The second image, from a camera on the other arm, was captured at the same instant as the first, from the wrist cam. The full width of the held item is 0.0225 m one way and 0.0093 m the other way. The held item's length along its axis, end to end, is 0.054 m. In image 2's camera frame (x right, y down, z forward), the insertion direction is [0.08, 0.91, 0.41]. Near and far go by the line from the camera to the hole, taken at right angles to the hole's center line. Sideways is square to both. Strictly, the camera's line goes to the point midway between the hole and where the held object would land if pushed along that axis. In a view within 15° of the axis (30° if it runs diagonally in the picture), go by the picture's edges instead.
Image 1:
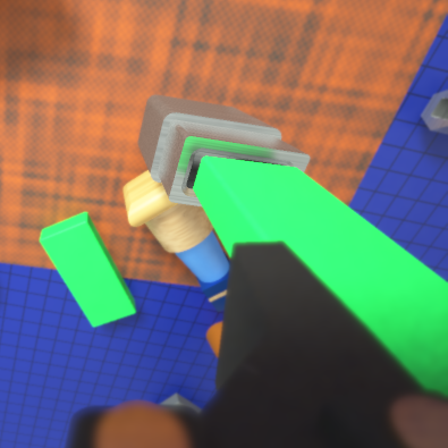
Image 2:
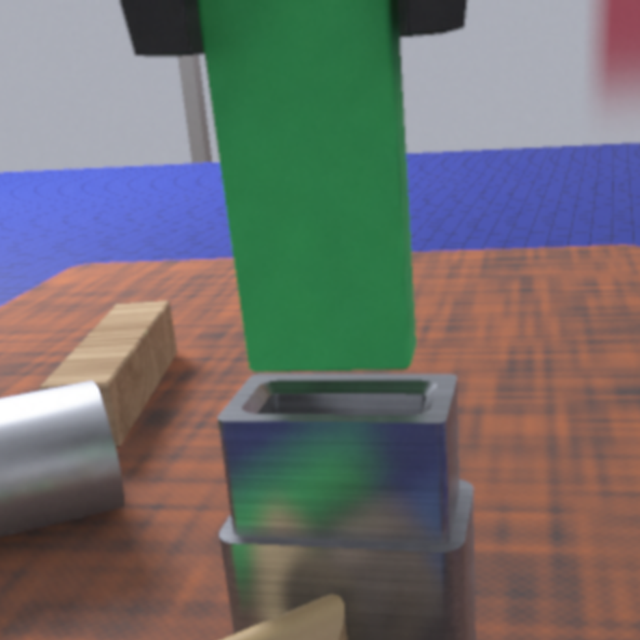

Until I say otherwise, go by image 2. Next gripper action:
Swing the held item's rear end 2.9° further from the camera, pivoting on its tip. Shift the held item 2.1 mm nearer to the camera. Then slide it straight in.
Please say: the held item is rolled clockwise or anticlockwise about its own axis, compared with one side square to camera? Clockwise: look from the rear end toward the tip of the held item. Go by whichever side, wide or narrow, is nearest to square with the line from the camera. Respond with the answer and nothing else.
clockwise
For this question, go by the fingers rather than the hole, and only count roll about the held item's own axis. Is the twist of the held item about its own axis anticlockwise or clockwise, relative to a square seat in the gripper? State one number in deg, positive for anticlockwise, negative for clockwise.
-10.2
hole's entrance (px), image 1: (237, 179)
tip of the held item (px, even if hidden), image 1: (243, 178)
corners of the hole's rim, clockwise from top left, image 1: (197, 153), (289, 167), (274, 203), (186, 190)
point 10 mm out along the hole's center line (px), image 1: (254, 196)
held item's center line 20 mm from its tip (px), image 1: (285, 225)
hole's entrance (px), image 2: (340, 396)
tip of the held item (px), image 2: (333, 359)
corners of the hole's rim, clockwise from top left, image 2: (270, 383), (427, 383), (418, 410), (250, 409)
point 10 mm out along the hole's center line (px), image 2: (334, 327)
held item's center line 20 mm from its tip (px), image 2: (319, 216)
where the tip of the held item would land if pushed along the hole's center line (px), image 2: (336, 391)
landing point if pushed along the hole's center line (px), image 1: (236, 171)
